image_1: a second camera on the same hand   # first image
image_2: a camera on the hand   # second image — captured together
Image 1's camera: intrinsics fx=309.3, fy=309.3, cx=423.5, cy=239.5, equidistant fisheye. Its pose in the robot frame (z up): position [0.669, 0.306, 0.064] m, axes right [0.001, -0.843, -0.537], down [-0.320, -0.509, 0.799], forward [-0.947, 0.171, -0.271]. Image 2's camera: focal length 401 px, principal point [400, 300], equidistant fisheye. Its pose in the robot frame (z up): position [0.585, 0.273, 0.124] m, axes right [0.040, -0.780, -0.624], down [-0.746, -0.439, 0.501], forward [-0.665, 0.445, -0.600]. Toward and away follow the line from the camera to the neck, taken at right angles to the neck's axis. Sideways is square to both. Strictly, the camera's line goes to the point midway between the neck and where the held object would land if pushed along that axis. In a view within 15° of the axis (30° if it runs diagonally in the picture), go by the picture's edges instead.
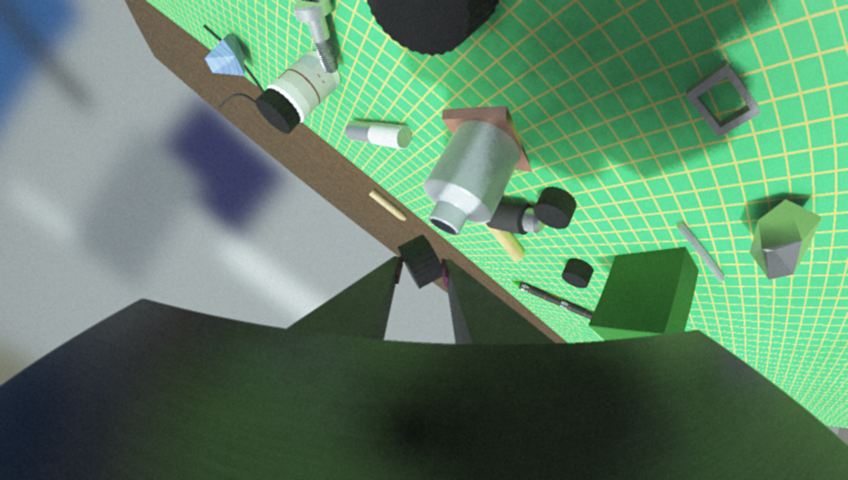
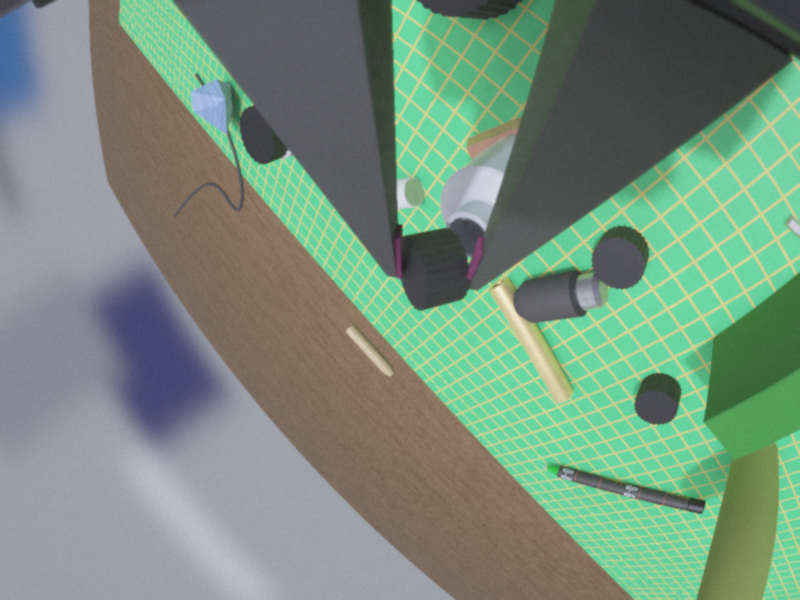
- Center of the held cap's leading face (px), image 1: [432, 255]
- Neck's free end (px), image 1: [443, 226]
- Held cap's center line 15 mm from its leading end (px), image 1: [409, 267]
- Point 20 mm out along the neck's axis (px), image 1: [426, 256]
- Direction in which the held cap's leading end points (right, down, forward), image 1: [0.88, -0.45, 0.14]
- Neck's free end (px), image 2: [468, 236]
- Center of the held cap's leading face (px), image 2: [451, 264]
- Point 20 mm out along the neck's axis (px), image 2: [441, 263]
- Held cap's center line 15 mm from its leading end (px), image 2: [412, 273]
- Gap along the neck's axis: 17 mm
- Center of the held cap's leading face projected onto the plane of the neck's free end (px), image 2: [473, 240]
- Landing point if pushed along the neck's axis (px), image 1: [447, 228]
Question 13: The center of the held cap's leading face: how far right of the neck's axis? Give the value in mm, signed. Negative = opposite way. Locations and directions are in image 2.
3
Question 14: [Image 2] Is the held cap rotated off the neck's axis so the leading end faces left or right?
Right
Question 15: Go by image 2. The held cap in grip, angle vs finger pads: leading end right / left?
Right
